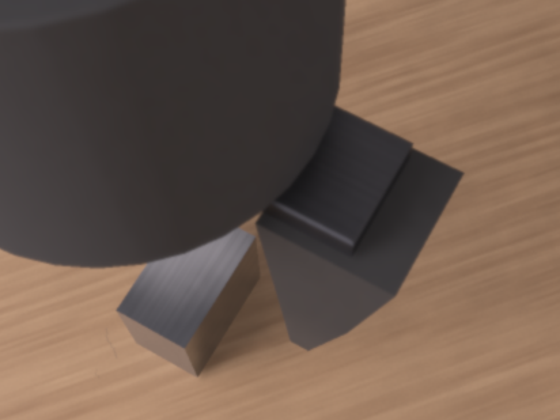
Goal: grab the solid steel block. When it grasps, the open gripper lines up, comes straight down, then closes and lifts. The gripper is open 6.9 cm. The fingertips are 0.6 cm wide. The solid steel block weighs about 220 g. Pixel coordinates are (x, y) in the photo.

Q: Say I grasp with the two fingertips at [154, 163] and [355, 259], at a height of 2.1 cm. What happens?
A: The fingers miss it, and close on air.
